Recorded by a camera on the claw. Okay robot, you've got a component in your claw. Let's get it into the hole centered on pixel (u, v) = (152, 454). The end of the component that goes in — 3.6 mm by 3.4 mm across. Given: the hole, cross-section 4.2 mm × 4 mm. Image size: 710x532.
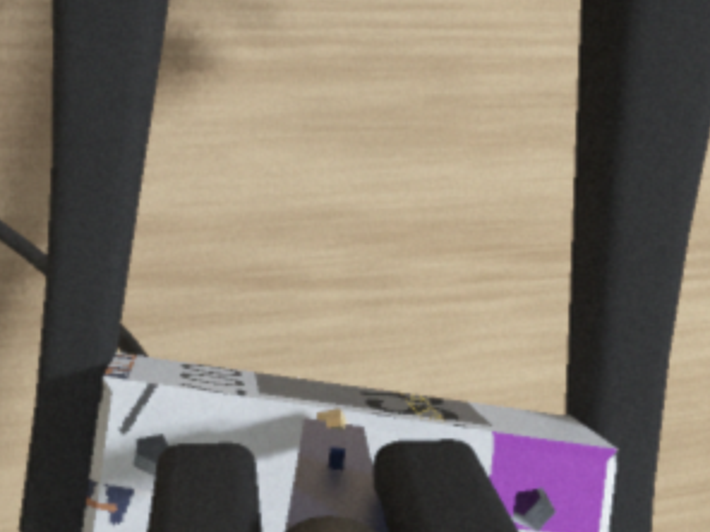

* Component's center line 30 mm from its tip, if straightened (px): (377, 522)
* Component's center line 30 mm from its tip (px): (333, 517)
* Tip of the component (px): (332, 426)
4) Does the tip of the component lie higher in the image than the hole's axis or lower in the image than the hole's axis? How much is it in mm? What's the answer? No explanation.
Higher, 3.2 mm
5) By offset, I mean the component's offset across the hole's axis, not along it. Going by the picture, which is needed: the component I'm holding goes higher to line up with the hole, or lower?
lower
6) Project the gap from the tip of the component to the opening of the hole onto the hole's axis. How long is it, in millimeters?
Can't tell exactly from nearly end-on: about 0 to 4 mm. A look from the side would settle it.
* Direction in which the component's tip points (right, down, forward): [0.13, 0.05, 0.99]
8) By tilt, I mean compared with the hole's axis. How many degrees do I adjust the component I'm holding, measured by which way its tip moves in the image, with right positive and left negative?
-6°
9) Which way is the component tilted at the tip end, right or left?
Right
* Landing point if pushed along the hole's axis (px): (330, 421)
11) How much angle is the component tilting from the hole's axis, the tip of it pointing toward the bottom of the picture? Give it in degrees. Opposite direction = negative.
+1
